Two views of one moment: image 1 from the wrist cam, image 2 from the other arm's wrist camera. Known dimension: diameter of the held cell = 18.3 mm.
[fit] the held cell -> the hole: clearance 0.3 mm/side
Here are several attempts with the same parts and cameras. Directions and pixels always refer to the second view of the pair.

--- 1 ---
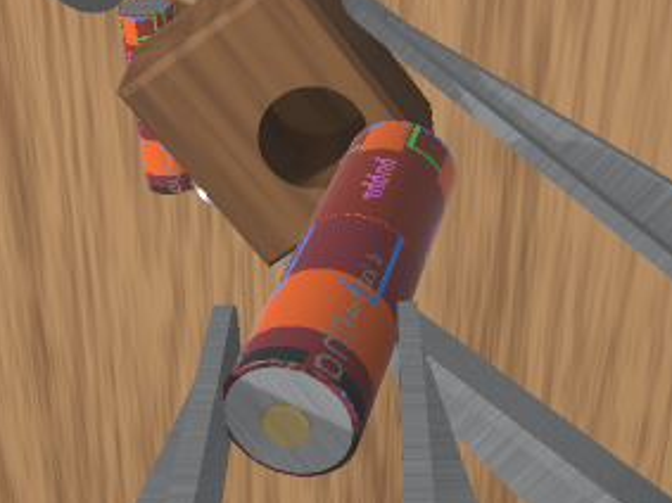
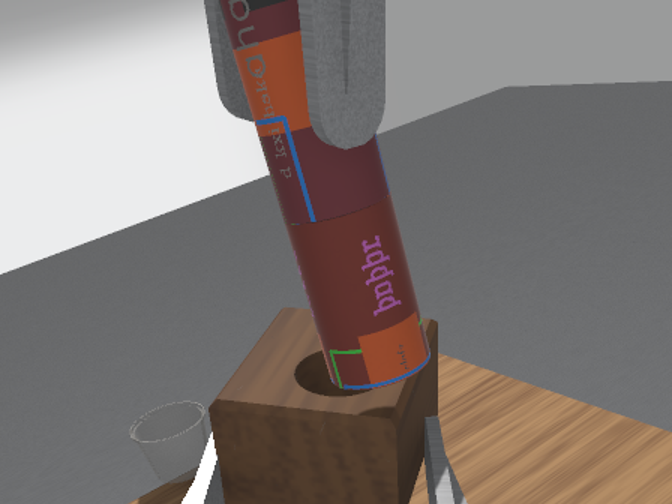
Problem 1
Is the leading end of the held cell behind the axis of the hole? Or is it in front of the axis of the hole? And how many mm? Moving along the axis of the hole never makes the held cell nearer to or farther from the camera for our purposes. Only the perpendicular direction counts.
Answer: 12.9 mm in front

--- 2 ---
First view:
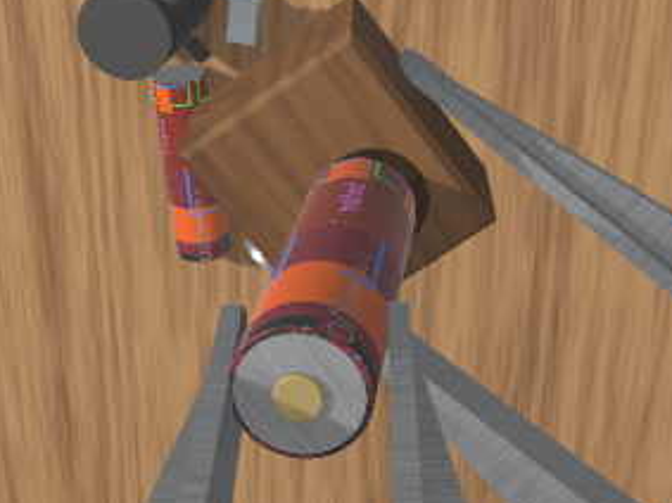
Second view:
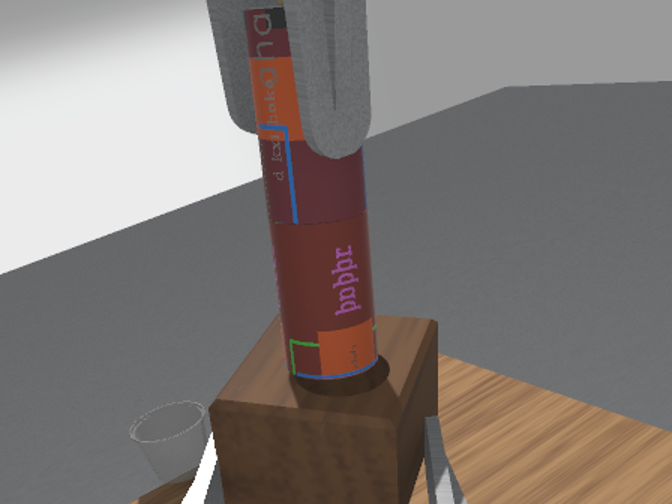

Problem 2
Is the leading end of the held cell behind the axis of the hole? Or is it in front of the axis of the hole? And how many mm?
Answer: 1.1 mm behind

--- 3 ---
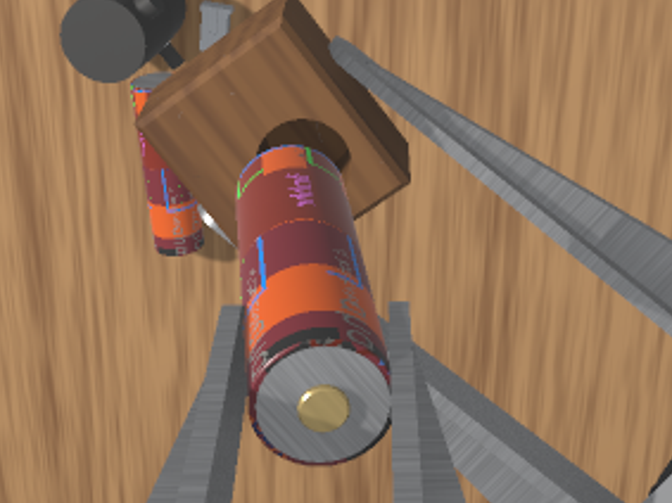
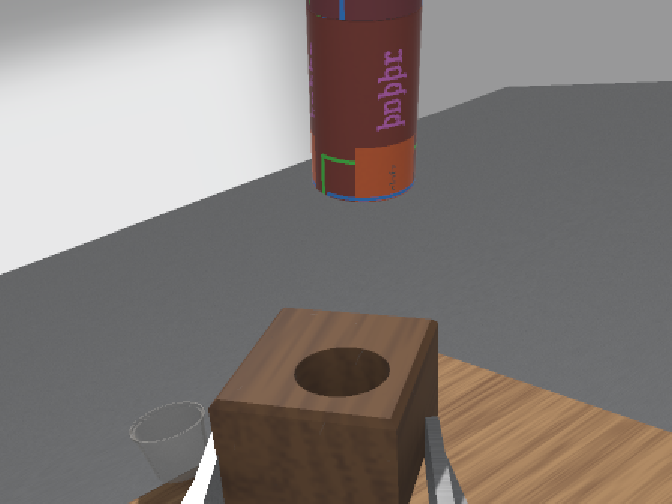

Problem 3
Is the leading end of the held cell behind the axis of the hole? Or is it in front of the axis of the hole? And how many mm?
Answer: 4.8 mm behind

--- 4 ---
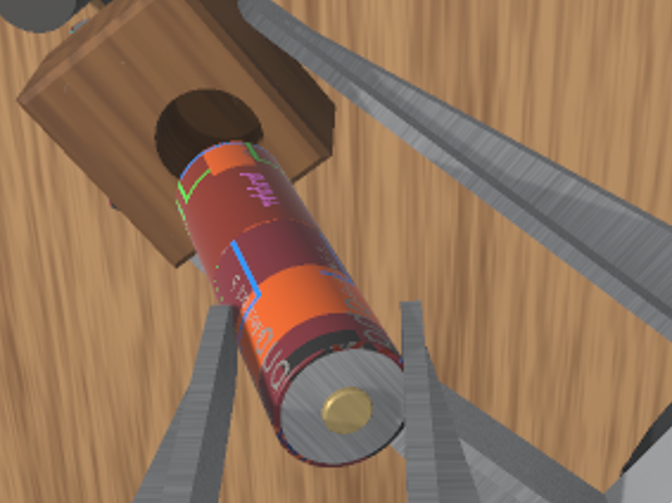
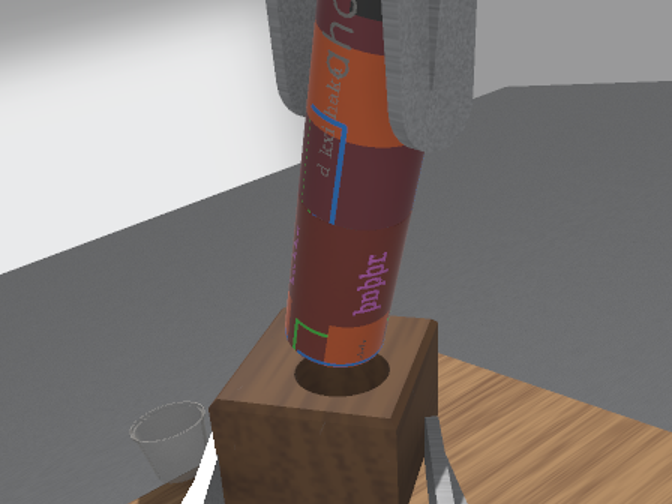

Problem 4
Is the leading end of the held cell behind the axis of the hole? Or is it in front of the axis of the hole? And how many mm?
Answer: 6.3 mm in front
